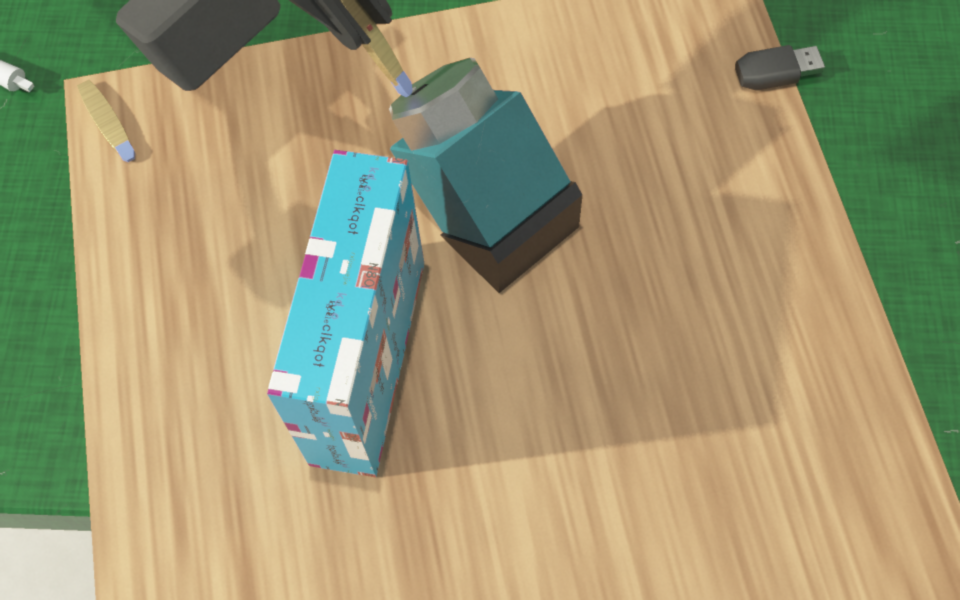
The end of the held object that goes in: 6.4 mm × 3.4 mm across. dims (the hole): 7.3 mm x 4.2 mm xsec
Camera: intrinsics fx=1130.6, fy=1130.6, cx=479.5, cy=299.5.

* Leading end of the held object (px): x=409, y=94
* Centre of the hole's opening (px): x=419, y=89
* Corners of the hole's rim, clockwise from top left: x=410, y=94, x=424, y=84, x=428, y=84, x=414, y=94
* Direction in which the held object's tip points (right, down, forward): [0.53, 0.75, 0.40]
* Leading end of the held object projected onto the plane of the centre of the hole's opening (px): x=410, y=96
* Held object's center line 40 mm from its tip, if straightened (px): x=356, y=6

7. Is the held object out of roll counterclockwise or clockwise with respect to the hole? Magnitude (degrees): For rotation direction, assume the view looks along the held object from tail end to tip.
Unclear from this view: somewhere between 17° counterclockwise and 47° counterclockwise. I'd look again from closer, or from another side.

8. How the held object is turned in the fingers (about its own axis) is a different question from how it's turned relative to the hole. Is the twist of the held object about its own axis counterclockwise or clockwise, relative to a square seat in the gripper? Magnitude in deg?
Unclear from this view: probably between 7° counterclockwise and 36° counterclockwise. I'd look again from closer, or from another side.

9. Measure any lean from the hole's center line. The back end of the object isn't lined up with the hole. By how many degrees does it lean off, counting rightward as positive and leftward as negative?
-3°

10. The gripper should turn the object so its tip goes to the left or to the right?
So the tip goes to the left.
